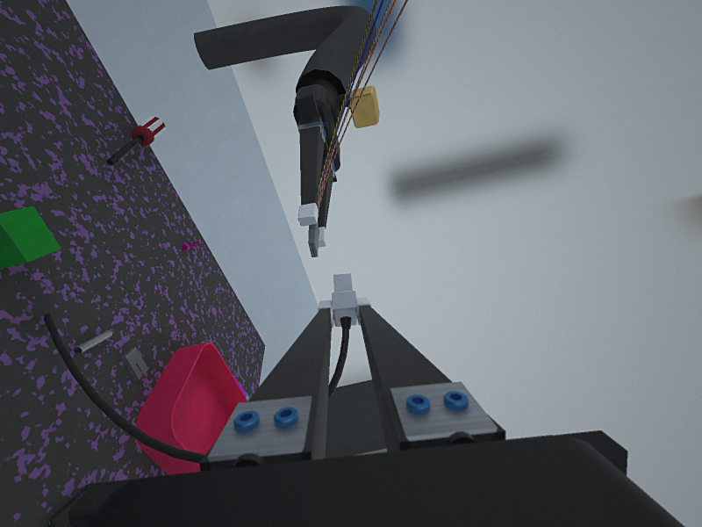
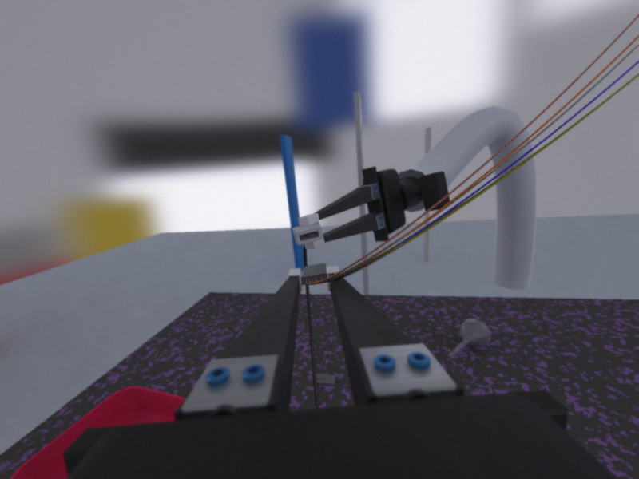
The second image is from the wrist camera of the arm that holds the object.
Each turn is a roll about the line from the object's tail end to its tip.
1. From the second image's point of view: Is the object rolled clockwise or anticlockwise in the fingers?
Anticlockwise
